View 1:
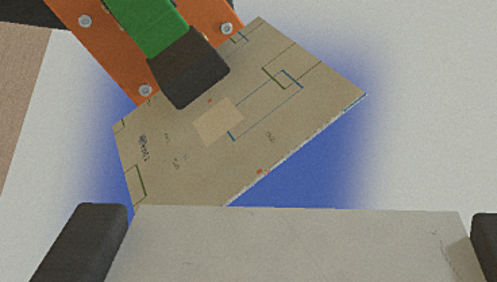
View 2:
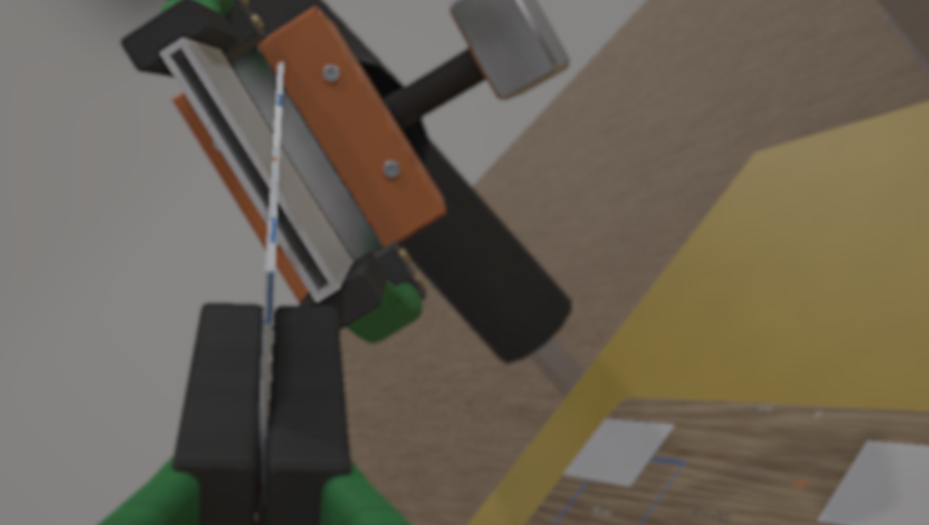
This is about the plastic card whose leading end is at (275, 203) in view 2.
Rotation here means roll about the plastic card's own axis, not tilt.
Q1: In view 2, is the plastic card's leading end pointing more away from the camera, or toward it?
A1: away
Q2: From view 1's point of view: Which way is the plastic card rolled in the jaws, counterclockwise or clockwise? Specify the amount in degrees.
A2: 0 deg
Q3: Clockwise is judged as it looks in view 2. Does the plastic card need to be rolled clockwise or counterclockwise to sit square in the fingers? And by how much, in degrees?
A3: 0 deg
